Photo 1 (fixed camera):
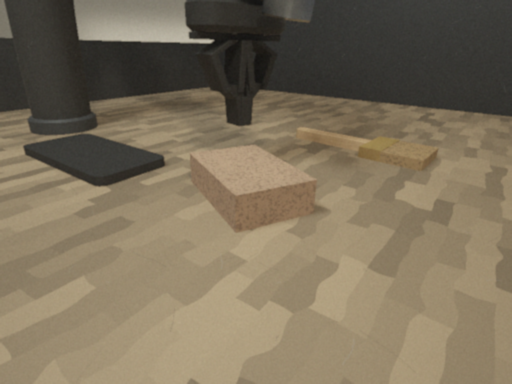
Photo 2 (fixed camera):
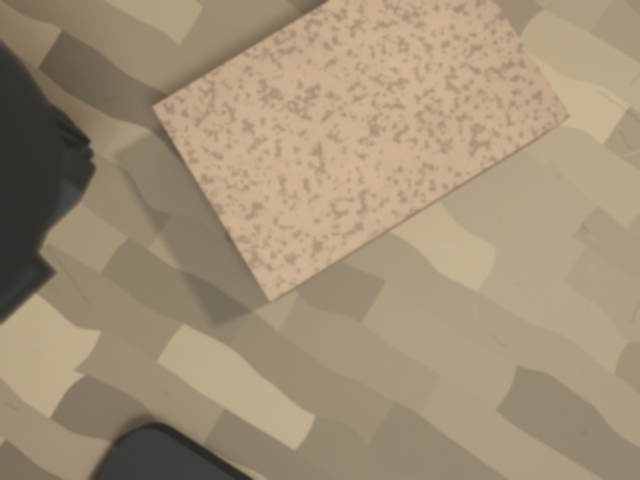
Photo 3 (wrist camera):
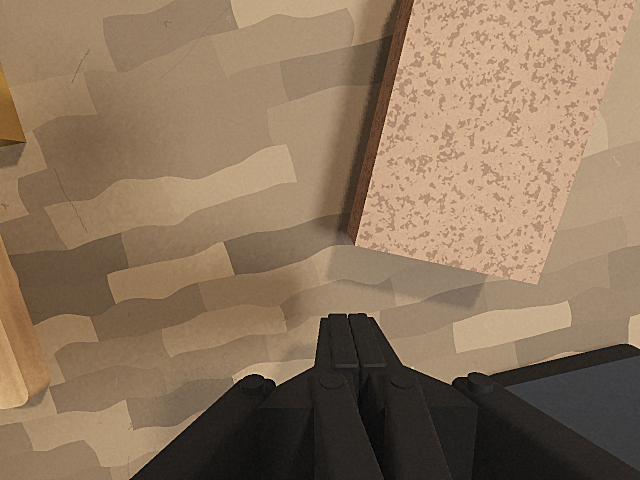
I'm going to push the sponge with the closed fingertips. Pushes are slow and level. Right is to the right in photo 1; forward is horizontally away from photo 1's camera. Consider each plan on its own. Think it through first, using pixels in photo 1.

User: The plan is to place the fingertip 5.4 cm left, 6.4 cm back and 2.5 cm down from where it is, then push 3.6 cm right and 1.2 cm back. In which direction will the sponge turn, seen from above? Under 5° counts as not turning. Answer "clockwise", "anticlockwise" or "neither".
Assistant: Center of mass: (246, 180)
Path: (175, 166) to (214, 171)
Looking along the push, its line passes 0.1 cm left of the center of mass.
The fingertip meets that side 46° from head-on, so it slides along it, and the force ends up left of the center of mass.
That turns it clockwise.
Answer: clockwise

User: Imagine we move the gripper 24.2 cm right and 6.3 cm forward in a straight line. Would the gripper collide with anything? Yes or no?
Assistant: Path of the gripper's tip: (238, 123) to (437, 115)
Height above the table: 4.4 cm to 4.4 cm
Nothing is in the way.
Answer: No

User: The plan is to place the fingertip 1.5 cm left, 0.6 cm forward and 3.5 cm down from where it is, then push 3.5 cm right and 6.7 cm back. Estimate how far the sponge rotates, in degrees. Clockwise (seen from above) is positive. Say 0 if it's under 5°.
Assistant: Center of mass: (246, 180)
Path: (226, 153) to (257, 175)
Looking along the push, its line passes 2.0 cm left of the center of mass.
Pushing on the left turns it clockwise.
Answer: 12
